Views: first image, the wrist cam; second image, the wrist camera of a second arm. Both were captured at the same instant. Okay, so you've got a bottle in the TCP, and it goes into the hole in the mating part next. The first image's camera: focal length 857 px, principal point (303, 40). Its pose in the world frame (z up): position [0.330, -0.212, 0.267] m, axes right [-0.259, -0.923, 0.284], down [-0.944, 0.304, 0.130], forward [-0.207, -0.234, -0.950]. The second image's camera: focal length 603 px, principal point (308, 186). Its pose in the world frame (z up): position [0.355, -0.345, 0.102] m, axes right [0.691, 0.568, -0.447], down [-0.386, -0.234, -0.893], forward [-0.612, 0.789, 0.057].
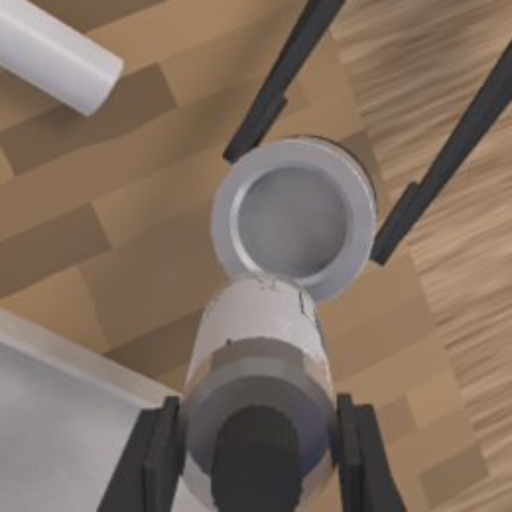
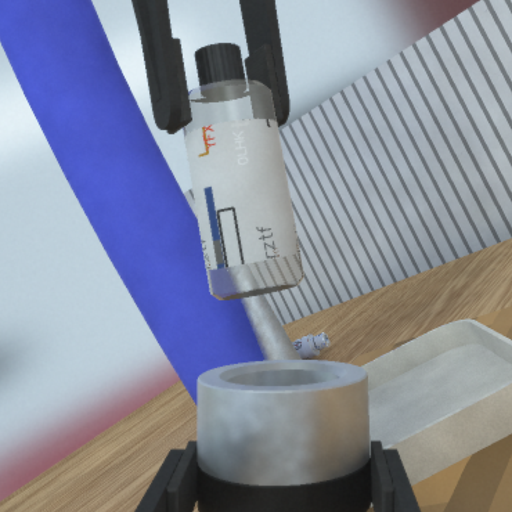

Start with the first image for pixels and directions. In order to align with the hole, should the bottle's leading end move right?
yes

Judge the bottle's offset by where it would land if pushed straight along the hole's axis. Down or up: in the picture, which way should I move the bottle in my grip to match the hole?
up

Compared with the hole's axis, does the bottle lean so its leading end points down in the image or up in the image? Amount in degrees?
3 deg up

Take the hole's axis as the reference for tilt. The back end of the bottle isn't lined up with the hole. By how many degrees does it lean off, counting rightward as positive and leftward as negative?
+9°
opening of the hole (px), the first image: (291, 223)
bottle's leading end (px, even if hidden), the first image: (260, 327)
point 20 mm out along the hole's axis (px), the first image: (279, 237)
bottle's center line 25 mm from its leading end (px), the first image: (259, 369)
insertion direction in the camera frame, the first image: [0.11, 0.06, 0.99]
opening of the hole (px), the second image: (283, 373)
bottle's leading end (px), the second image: (259, 292)
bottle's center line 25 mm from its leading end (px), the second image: (243, 203)
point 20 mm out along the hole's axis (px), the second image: (281, 289)
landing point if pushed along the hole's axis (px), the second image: (259, 360)
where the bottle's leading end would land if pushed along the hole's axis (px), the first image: (272, 306)
